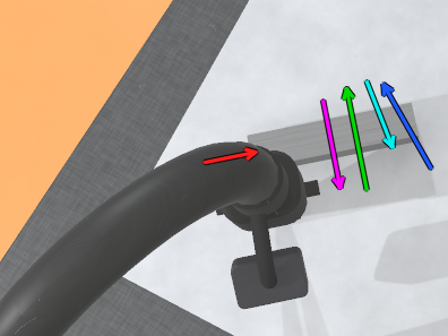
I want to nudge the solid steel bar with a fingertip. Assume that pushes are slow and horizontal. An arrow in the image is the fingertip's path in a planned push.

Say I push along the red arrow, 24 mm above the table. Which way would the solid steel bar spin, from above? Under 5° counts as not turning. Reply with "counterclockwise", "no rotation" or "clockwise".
no rotation
